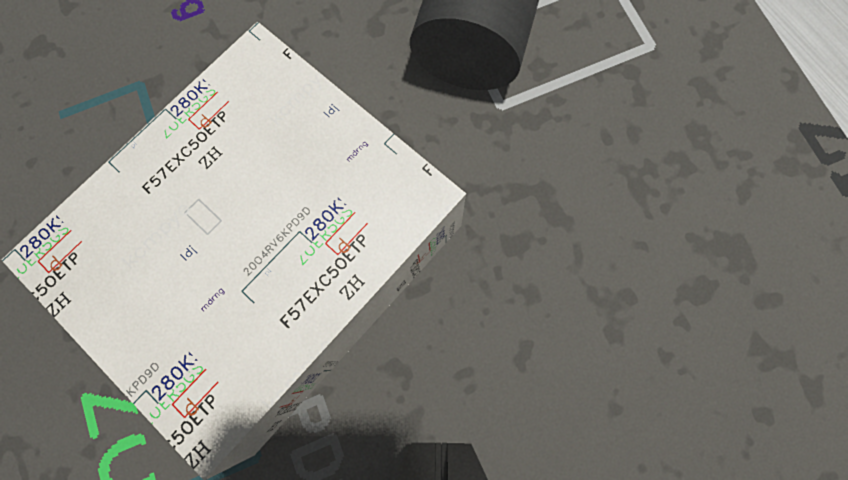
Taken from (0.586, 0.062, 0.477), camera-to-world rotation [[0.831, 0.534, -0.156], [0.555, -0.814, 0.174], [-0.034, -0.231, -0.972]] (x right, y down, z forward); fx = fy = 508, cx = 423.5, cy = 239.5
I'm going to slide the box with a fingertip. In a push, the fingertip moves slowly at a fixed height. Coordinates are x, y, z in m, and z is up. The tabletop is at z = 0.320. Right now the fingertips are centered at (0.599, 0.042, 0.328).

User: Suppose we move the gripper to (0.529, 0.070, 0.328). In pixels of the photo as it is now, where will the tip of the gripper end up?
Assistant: (297, 234)

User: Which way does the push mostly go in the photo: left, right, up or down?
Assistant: up

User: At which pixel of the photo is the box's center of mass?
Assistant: (255, 241)

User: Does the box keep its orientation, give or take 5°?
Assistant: No
